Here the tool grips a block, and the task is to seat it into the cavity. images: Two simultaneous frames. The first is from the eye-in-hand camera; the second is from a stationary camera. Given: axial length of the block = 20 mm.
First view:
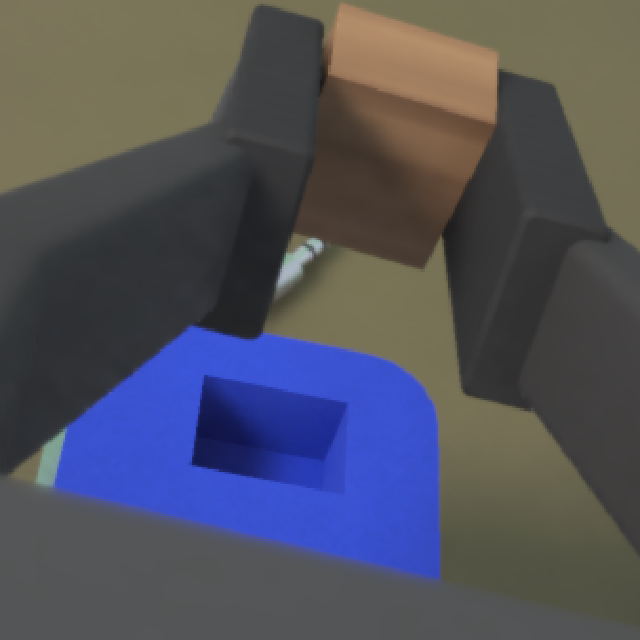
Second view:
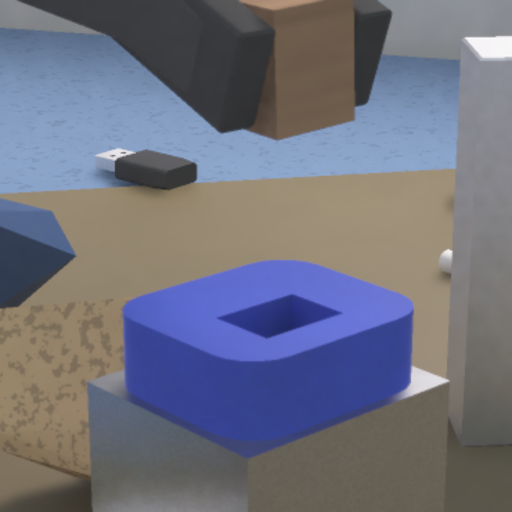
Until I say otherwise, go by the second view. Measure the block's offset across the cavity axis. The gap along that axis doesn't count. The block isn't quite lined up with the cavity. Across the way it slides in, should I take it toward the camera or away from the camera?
away
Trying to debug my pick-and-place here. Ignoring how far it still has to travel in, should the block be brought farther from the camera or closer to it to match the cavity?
Farther
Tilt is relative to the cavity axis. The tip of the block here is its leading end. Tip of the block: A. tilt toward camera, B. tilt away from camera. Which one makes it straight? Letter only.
A
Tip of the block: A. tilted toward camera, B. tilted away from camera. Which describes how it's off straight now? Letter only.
B
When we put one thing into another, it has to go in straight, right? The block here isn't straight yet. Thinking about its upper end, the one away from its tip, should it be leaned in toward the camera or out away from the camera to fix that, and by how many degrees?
Out away from the camera, 2 degrees.
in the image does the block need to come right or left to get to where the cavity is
left
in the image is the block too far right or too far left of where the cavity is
too far right
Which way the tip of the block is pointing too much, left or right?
It points too much to the right.
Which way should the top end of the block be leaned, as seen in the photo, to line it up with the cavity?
Right
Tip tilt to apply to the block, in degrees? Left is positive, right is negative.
+2°
